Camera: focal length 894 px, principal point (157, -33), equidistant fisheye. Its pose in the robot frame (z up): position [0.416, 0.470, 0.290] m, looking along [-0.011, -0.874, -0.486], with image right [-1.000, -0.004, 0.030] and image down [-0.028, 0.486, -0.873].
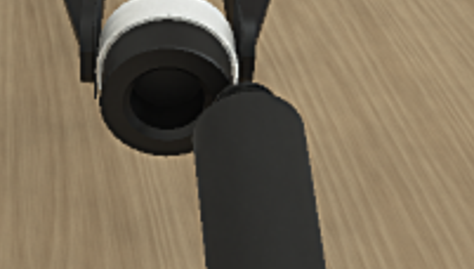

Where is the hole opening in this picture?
(167, 104)

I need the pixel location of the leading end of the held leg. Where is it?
(245, 107)

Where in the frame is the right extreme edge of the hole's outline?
(205, 101)

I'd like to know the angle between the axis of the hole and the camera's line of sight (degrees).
36°

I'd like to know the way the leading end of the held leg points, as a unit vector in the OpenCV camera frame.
[0.00, -0.46, 0.89]

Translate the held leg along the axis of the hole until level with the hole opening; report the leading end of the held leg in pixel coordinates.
(244, 104)

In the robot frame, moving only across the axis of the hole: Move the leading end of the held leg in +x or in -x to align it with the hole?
+x

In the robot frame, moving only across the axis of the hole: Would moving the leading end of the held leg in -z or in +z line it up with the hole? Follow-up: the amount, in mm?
-z, 0.6 mm

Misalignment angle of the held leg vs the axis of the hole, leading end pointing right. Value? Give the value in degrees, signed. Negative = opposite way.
0

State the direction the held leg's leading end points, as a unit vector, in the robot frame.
[0.00, -1.00, -0.03]

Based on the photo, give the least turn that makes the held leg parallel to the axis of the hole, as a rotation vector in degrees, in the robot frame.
[0, 0, 0]

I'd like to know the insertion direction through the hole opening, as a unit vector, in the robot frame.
[0.00, -1.00, -0.03]
